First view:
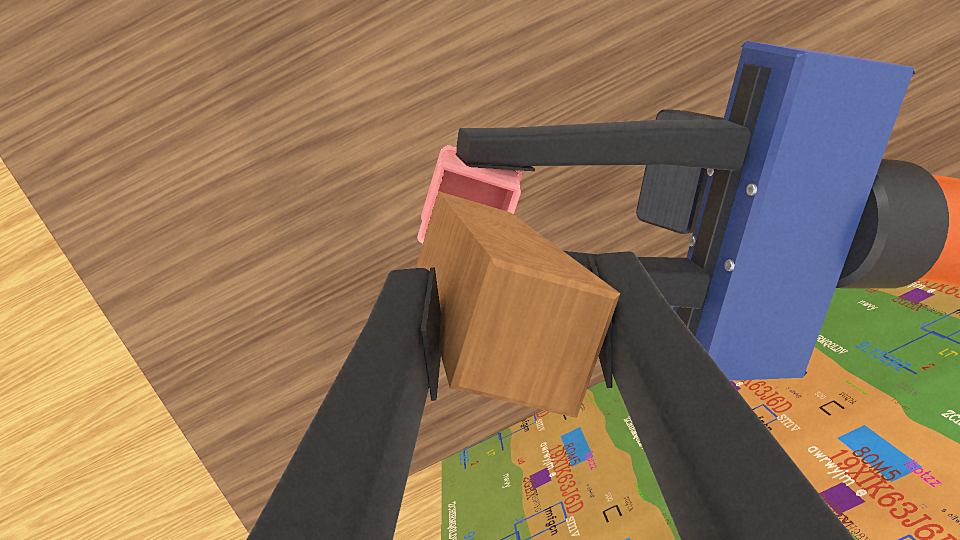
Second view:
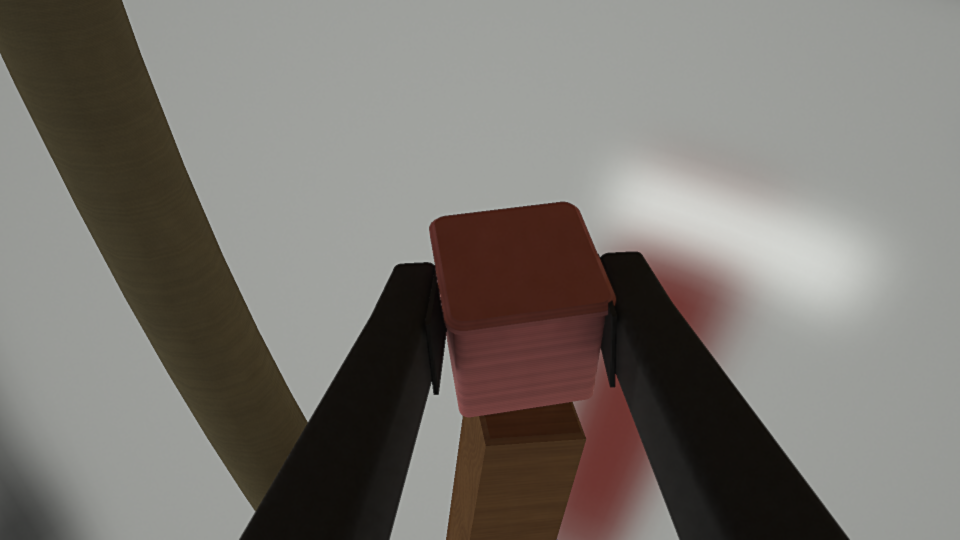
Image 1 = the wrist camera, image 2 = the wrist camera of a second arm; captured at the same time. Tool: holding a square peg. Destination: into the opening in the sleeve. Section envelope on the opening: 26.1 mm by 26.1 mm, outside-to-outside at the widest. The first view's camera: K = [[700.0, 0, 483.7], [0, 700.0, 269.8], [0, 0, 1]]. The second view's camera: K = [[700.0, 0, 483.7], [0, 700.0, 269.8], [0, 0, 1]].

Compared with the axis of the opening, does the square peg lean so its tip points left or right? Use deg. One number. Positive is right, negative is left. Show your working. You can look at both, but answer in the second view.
Tip at [525, 400]
50 mm back along its center line: [501, 515]
If it were straight, that would be at [521, 494]
The difference has a component of 19.2 px left
At about 3.28 px/mm, that's 19.2 / 3.28 = 5.9 mm
Its tail end leans asin(5.9 / 50) = 7° that way, so its tip points right
Answer: 7
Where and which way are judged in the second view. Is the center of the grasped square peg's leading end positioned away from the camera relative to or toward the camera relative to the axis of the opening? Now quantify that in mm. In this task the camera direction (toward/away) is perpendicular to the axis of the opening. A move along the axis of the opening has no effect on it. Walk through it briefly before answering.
The second view: tip at [525, 400], opening at [515, 354]
The first view: tip at [463, 238], opening at [468, 215]
Let g be the gap along the axis, d the offset away from the second view's camera, and s the offset to the right in the second view
s ≈ 3.0 mm
In the second view it looks 11.7 mm out along the axis: 0.62 g - 0.78 d + 0.01 s = 11.7
In the first view it looks -0.7 mm across the axis (right is positive): -1.0 d + 0.06 s = -0.7
Solving: g = 19.9 mm, d = 0.9 mm
Answer: 0.9 mm away
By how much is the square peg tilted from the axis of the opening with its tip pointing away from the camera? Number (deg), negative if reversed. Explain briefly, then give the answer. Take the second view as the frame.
Tip at [525, 400]
50 mm back along its center line: [501, 515]
If it were straight, that would be at [521, 494]
The difference has a component of 23.5 px toward the camera
At about 3.08 px/mm, that's 23.5 / 3.08 = 7.6 mm
Its tail end leans asin(7.6 / 50) = 9° that way, so its tip points away from the camera
Answer: 9
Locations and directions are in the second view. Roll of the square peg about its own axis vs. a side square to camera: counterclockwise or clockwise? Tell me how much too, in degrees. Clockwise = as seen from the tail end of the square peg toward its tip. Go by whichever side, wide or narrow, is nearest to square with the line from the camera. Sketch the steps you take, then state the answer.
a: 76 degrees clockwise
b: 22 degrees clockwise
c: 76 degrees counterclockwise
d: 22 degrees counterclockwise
Across its tip, its midline runs from [481, 402] to [568, 397]
Square to the camera, that would run from [482, 390] to [570, 410]
So it's rolled about 22° clockwise
Answer: b
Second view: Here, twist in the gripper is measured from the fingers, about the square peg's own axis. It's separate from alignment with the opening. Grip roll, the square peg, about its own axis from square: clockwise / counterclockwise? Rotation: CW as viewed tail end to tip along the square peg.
Clockwise
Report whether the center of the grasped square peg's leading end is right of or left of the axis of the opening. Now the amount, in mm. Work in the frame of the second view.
3.0 mm right
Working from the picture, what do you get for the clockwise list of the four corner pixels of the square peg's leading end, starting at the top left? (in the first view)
[440, 195], [506, 214], [486, 279], [420, 261]
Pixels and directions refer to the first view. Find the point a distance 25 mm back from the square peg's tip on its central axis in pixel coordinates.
[473, 252]
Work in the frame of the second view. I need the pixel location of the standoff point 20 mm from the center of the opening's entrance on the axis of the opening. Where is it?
[514, 403]
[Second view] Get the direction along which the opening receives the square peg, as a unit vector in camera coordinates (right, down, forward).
[-0.02, -0.71, -0.70]
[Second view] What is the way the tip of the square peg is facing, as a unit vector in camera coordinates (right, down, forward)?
[0.11, -0.80, -0.59]
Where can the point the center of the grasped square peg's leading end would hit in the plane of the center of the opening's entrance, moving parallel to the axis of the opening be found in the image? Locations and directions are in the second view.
[528, 352]
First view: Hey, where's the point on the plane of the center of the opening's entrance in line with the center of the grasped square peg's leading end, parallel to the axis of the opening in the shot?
[465, 222]
